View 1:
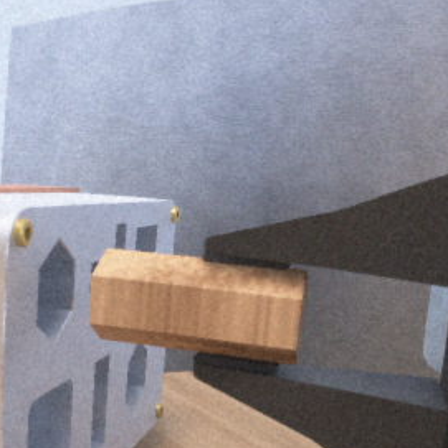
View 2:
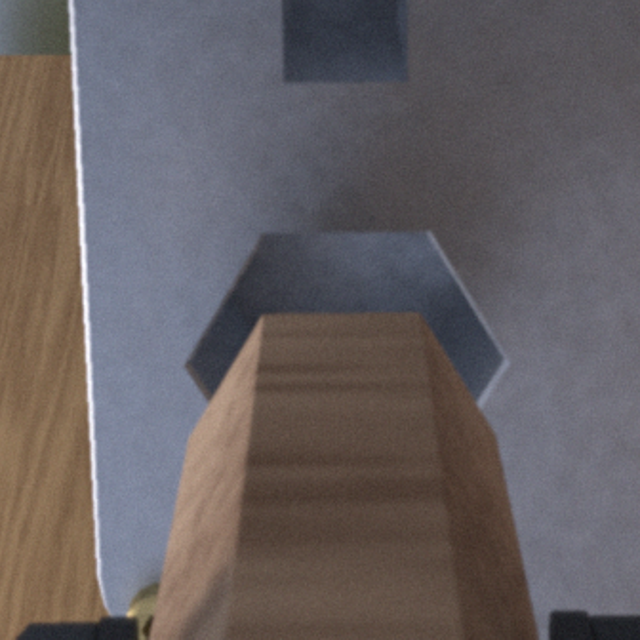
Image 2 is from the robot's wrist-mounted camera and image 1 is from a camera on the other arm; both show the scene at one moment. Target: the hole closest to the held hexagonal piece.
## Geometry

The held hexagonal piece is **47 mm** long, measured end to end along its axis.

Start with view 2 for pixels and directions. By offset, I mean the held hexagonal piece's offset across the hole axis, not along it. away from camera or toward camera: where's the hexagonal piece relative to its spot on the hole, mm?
toward camera, 1.1 mm

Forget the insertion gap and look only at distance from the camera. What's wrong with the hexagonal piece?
Too close to the camera.

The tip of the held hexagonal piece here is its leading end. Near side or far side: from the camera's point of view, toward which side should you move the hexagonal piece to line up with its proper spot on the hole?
Far side
